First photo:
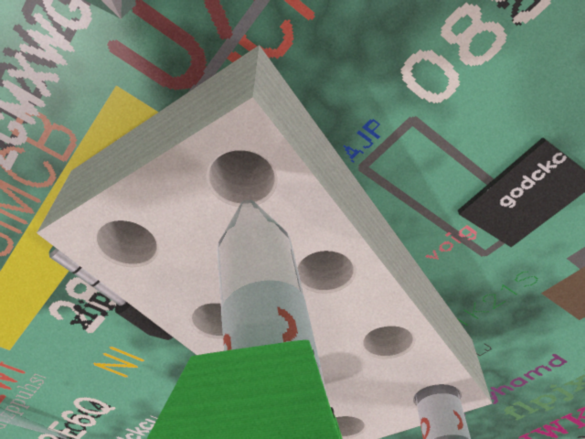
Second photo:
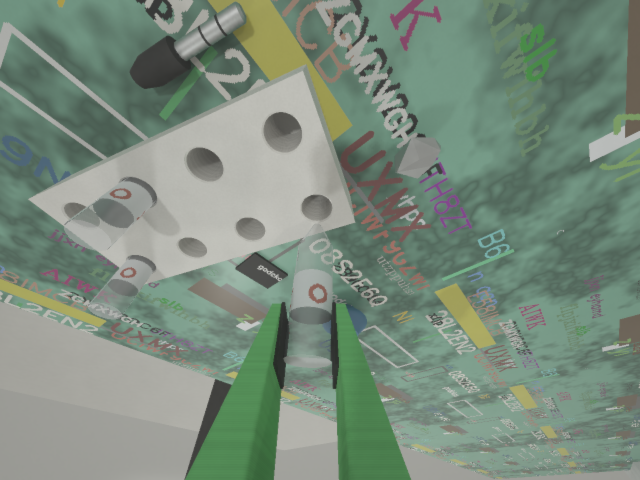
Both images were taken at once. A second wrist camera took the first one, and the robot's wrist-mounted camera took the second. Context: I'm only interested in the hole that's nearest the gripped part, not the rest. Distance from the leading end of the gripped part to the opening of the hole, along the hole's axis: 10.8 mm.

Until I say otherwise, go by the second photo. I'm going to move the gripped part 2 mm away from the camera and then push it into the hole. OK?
No. That move goes the wrong way. Swing the gripped part's tail end 2.5° right and 8.9° towards the camera, pivoting on its tip. Move the gripped part 2 mm towards the camera. Then push it straight in.
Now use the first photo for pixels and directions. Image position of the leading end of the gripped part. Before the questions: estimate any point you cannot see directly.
[248, 206]
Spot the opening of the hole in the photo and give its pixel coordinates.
[241, 179]
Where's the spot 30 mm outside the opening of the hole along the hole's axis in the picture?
[230, 274]
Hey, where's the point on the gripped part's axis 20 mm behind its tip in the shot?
[258, 274]
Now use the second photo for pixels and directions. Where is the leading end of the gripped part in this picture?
[317, 226]
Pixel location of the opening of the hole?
[316, 208]
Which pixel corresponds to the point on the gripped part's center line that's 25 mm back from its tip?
[313, 272]
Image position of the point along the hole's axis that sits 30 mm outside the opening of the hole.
[316, 251]
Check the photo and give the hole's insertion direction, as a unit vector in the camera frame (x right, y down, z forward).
[0.00, -0.65, 0.76]
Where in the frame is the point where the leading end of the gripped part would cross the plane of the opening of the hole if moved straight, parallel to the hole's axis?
[317, 212]
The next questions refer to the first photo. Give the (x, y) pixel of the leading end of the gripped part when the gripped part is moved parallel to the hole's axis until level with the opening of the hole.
[251, 176]
